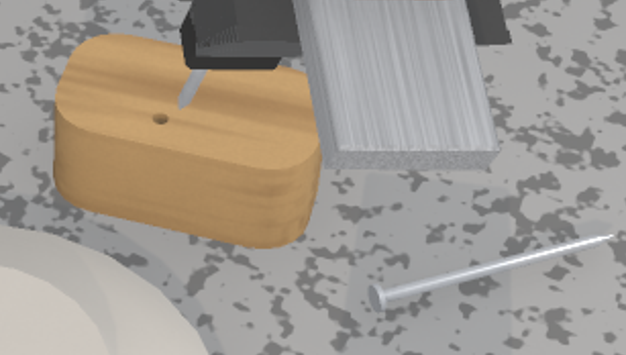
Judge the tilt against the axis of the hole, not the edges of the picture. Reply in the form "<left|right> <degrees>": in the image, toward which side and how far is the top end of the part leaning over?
right 12.4
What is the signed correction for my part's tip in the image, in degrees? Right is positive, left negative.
12.4°
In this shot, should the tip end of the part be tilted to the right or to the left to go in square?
It should be tilted to the right.
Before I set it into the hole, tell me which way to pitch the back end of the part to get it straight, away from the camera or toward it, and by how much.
Away from the camera by 16.0°
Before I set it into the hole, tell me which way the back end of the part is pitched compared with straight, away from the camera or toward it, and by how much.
Toward the camera by 16.0°
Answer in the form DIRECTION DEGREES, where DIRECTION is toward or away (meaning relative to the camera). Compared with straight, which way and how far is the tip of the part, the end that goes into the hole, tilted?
away 16.0
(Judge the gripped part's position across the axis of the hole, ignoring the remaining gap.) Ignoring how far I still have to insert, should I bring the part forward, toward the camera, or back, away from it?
I should bring it back.
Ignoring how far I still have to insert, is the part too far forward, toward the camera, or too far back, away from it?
It's too far forward.
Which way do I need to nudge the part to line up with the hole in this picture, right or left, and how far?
Left, 3.1 mm
